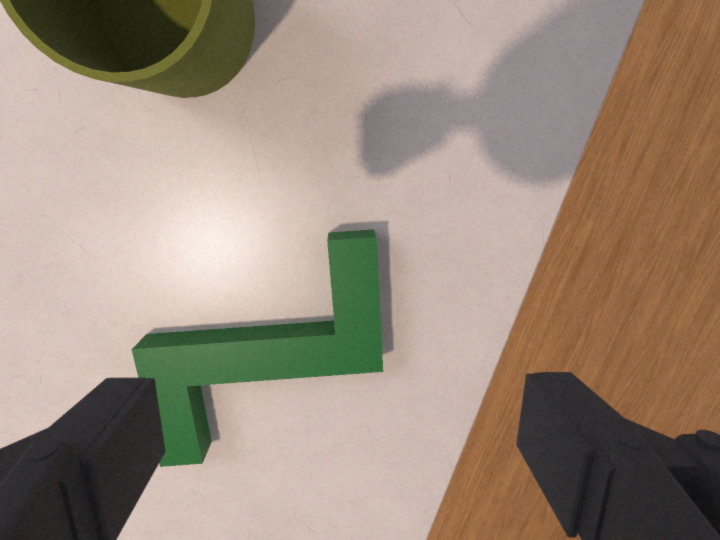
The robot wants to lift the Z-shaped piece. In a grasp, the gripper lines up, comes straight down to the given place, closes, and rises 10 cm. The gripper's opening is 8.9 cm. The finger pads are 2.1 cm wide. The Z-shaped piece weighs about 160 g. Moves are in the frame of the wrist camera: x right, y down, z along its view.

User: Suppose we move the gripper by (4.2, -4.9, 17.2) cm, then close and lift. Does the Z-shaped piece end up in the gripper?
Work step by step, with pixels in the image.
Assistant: Open fingertips: (349, 249) and (486, 249)
Their height above the table: 0.3 cm
Way in: a finger hits the Z-shaped piece at (347, 273).
Answer: No
